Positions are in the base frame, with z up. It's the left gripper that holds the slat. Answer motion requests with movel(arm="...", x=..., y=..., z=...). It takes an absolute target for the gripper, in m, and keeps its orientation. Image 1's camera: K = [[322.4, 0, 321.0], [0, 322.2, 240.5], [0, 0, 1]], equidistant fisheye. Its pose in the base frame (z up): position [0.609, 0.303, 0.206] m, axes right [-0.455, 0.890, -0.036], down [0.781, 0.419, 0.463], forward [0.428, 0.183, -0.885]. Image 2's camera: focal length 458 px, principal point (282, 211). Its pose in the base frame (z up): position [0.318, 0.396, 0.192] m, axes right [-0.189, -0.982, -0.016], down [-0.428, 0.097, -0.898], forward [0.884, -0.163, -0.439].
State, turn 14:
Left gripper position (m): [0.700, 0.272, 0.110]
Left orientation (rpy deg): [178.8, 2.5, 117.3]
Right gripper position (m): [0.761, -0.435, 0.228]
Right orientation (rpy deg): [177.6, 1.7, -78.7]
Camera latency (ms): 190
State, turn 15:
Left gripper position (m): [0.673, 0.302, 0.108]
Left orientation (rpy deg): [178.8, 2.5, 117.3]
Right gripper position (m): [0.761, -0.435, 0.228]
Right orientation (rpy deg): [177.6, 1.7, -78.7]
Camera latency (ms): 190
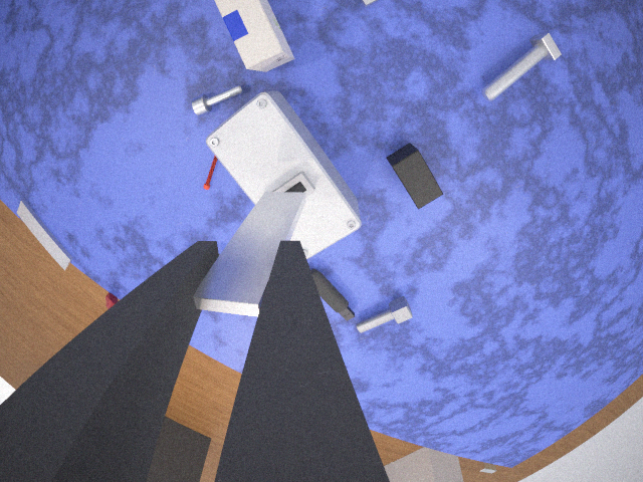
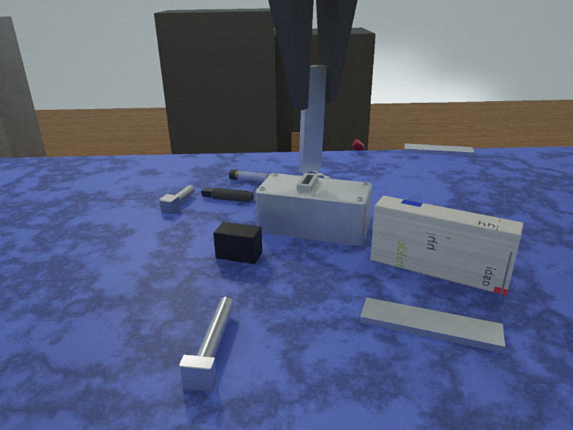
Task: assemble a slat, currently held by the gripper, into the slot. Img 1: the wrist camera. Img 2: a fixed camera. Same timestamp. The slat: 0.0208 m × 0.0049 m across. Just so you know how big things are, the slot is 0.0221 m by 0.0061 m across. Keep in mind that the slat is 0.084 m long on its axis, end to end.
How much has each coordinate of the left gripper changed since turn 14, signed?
[-0.027, 0.030, -0.002]
